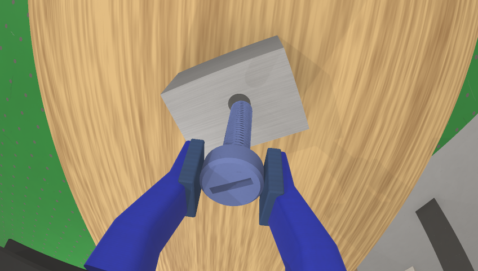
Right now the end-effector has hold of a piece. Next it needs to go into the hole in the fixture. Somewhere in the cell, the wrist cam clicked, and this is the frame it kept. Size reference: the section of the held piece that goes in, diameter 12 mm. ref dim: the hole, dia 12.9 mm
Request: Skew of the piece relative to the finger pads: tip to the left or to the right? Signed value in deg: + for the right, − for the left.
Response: 1

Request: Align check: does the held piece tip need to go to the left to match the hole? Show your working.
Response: Tip at (241, 110), hole at (239, 104)
Gap along the axis ≈ 7.4 mm
Pushed straight in, it lands at (242, 104)
Its miss has a component of 3.0 px to the right
Scale that way ≈ 1.76 px/mm
Offset = 3.0 / 1.76 = 1.7 mm
So: yes
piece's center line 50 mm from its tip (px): (233, 168)
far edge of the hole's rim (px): (238, 114)
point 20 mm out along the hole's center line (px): (237, 120)
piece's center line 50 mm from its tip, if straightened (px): (235, 168)
